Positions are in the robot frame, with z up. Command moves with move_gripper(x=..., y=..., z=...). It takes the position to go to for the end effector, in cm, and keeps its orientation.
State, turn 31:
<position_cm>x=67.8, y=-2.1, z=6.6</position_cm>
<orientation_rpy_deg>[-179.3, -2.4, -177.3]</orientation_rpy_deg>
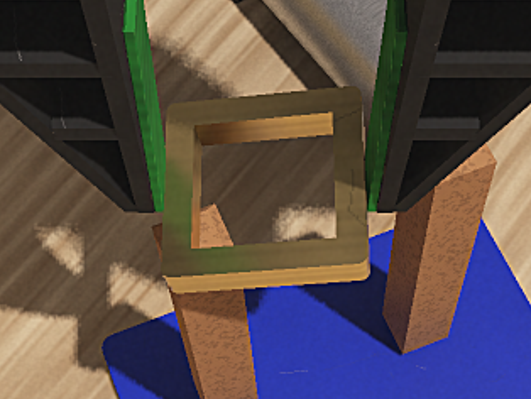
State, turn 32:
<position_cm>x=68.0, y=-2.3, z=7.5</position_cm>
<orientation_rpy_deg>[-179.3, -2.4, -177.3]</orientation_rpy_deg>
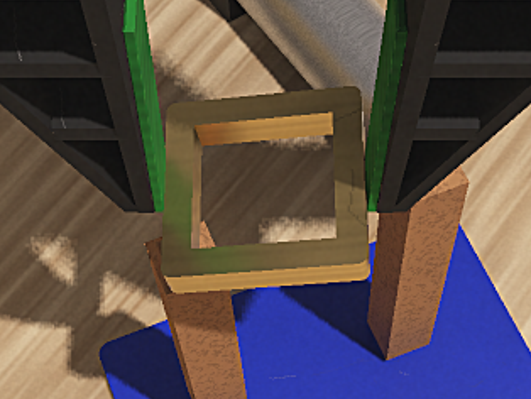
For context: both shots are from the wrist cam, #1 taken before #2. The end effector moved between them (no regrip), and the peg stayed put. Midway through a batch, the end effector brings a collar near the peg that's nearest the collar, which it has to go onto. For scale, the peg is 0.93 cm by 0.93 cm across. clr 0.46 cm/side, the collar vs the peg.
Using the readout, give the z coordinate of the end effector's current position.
7.5 cm
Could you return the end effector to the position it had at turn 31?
move_gripper(x=67.8, y=-2.1, z=6.6)
